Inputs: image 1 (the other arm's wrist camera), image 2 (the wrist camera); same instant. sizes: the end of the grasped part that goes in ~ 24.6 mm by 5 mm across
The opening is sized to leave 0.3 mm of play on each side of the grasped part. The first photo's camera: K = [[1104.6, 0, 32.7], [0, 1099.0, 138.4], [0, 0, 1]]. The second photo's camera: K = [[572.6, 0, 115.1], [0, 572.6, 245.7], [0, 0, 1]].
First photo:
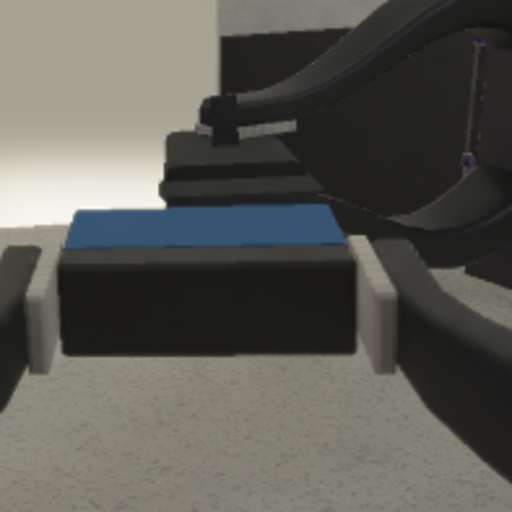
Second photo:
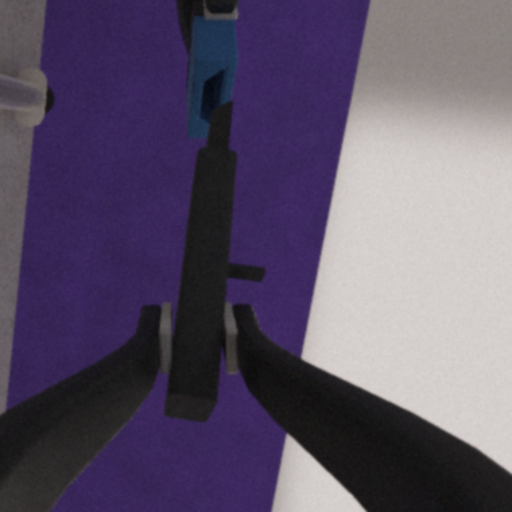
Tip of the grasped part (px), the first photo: (241,209)
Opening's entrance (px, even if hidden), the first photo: (200,247)
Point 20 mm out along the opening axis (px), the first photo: (197,206)
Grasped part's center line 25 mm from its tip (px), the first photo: (232,186)
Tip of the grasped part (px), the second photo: (217,127)
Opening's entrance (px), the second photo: (210,102)
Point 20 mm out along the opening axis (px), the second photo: (213,155)
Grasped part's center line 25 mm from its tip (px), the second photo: (210,202)
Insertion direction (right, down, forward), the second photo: [0.04, -0.88, 0.47]
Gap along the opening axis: 15 mm
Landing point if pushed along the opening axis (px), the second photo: (215,87)
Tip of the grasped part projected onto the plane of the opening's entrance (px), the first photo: (247,241)
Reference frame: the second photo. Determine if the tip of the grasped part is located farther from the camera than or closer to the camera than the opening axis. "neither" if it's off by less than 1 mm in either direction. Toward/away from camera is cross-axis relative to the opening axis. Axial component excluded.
Closer
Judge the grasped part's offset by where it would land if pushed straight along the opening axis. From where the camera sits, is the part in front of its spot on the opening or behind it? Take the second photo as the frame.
in front
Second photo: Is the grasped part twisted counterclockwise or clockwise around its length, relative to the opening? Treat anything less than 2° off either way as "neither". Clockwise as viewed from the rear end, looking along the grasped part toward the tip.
neither
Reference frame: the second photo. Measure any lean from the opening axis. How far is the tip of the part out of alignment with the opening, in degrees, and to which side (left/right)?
7 degrees, right
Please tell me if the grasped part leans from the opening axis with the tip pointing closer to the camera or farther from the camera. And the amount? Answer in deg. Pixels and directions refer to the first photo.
7° closer
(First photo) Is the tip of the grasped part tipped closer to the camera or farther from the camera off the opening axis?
Closer
